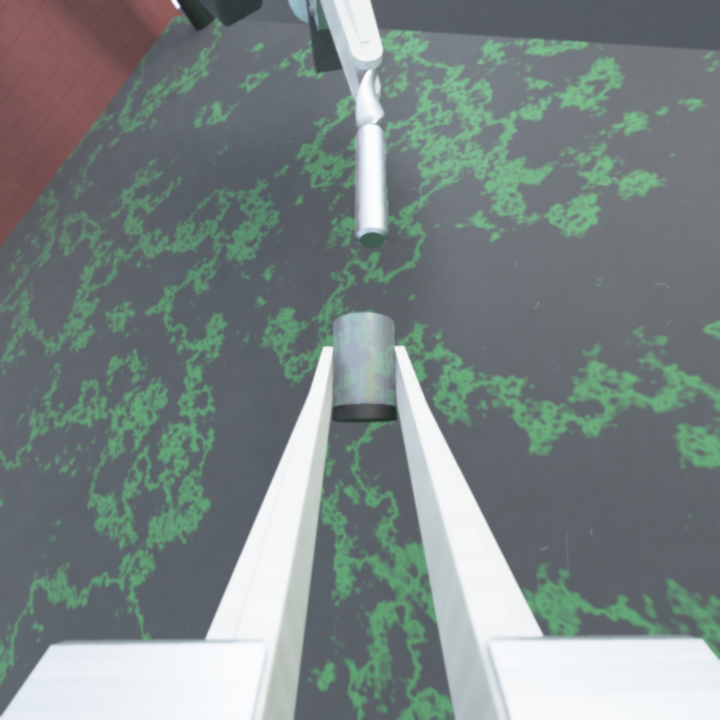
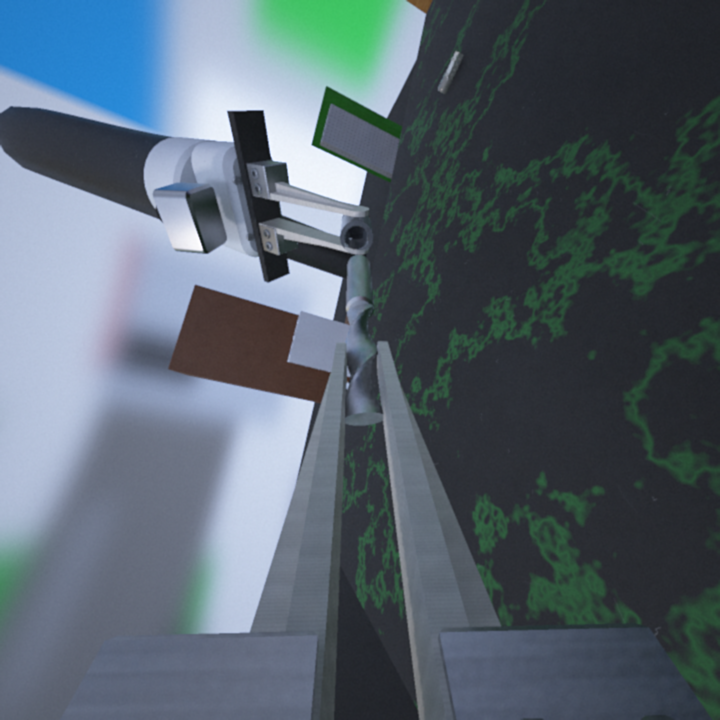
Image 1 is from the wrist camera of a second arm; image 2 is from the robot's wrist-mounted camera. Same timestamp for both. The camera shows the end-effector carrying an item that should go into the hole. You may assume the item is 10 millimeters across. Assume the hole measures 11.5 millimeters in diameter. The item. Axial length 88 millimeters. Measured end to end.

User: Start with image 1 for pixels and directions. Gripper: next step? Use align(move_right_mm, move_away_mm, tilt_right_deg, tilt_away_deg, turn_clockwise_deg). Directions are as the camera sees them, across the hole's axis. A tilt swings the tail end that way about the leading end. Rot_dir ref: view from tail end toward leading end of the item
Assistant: align(-2.9, -0.8, 0, 0, 0)
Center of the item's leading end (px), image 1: [372, 240]
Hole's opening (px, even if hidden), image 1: [363, 324]
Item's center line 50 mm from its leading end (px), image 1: [369, 113]
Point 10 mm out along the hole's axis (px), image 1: [363, 291]
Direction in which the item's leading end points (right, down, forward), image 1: [0.01, 0.97, -0.25]
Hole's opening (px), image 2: [356, 238]
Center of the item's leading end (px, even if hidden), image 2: [358, 264]
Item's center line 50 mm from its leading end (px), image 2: [360, 326]
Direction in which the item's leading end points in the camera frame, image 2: [-0.02, -0.64, 0.77]
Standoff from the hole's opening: 27 mm
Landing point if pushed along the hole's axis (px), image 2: [357, 243]
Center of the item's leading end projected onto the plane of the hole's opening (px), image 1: [373, 325]
